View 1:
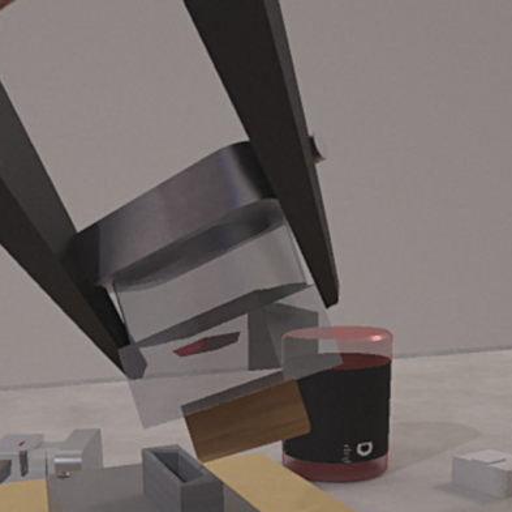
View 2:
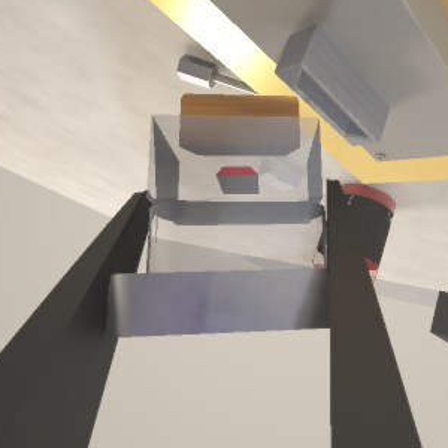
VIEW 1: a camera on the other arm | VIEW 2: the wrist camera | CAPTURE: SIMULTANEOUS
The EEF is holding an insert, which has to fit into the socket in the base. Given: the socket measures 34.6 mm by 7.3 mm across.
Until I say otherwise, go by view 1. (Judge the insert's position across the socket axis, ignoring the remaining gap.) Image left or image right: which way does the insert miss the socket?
Image right
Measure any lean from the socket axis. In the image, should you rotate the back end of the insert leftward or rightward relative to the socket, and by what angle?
Rightward, 16°
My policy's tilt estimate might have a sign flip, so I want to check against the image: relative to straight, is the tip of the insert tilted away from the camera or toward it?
The tip is tilted toward the camera.
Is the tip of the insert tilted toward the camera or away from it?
toward
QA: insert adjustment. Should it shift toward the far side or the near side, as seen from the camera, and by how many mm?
Far side, 15 mm
